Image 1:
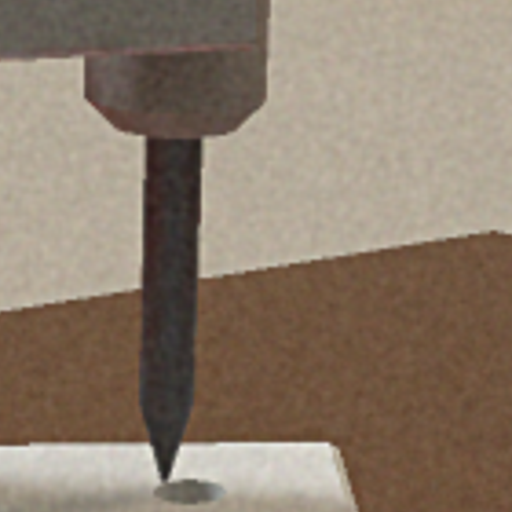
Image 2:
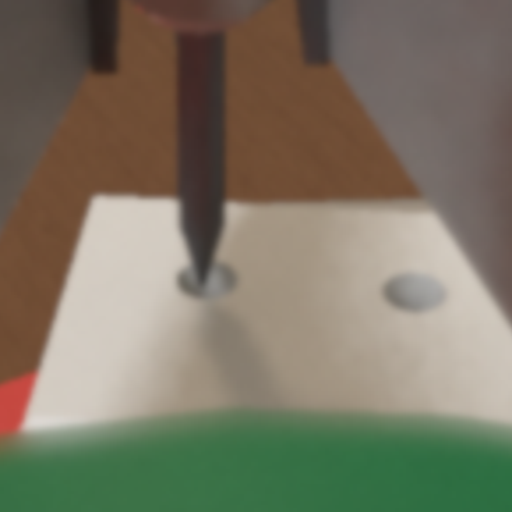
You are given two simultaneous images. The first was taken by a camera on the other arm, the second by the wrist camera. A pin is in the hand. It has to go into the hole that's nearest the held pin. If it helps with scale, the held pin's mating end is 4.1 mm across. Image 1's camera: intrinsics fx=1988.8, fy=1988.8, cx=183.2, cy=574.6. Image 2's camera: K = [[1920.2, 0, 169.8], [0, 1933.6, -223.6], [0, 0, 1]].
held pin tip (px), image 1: [164, 480]
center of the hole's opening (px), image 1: [189, 491]
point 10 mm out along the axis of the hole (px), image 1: [189, 363]
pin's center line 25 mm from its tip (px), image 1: [173, 146]
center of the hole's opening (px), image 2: [207, 279]
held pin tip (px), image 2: [202, 284]
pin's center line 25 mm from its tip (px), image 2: [200, 22]
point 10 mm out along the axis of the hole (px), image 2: [203, 181]
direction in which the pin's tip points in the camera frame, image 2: [0.01, 0.94, 0.35]
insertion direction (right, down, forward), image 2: [0.03, 0.93, 0.37]
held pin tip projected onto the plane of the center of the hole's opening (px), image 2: [202, 293]
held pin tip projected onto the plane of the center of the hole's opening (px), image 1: [164, 491]
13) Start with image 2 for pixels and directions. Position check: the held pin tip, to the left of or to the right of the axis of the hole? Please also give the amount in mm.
left, 0.4 mm
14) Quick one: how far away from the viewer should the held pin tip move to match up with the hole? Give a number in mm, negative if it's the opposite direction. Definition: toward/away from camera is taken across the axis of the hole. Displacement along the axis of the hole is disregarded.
1.9
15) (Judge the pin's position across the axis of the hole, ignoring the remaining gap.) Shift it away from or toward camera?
Away
